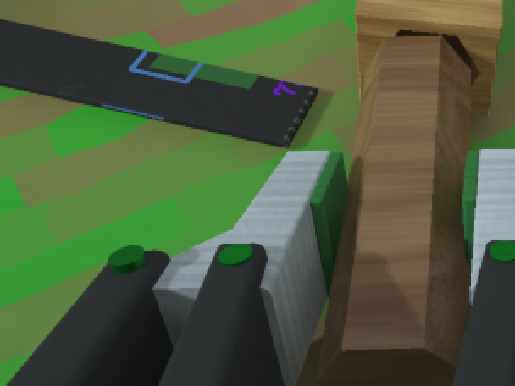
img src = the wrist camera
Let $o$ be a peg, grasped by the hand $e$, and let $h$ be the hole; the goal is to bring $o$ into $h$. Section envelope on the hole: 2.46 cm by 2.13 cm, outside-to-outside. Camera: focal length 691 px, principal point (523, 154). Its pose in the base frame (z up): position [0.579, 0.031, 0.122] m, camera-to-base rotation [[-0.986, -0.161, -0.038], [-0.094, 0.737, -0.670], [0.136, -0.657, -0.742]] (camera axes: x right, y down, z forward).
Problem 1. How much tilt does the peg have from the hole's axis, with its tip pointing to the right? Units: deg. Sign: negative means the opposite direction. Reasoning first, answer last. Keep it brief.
Tip at (418, 72)
50 mm back along its center line: (402, 258)
If it were straight, that would be at (395, 259)
The difference has a component of 7.2 px to the right
At about 5.67 px/mm, that's 7.2 / 5.67 = 1.3 mm
Its rear end leans asin(1.3 / 50) = 1° that way, so its tip points to the left
So: -1
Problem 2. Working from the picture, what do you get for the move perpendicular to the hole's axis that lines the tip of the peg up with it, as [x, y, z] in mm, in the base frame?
[-1.8, -0.2, 0.6]
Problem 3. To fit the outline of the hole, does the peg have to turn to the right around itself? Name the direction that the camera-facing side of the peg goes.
Yes
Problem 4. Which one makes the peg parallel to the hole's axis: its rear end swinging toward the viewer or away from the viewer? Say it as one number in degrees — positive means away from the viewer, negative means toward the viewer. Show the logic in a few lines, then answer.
If it were straight, the peg would be seen about 42° from end-on
It's seen about 42° from end-on
Its rear end leans 42 - 42 = 0°
So: 0
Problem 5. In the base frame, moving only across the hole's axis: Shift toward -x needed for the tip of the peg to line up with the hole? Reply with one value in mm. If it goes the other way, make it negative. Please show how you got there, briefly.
Move to the right ≈ 1.8 mm, along [-0.99, -0.11, -0.06]
Move away from the viewer ≈ -0.7 mm, along [0.06, 0.01, -1.00]
x: 1.8 × -0.99 + -0.7 × 0.06 = -1.8 mm
So: 1.8
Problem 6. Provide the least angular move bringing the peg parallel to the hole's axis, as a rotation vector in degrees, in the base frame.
[-1, 0, -2]
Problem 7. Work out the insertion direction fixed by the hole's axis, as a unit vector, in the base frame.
[0.11, -0.99, 0.00]
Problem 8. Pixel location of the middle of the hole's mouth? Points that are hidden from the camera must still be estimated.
(426, 69)
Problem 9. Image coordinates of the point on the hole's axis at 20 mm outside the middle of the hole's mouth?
(419, 133)
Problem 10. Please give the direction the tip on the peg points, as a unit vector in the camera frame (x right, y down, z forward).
[-0.05, -0.74, 0.67]
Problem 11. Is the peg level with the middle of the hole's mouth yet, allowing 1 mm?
Yes
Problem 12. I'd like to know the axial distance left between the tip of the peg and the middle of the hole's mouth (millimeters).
0.5 mm
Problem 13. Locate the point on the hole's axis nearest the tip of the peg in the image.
(426, 70)
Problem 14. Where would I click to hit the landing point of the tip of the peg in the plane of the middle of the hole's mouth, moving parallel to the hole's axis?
(418, 70)
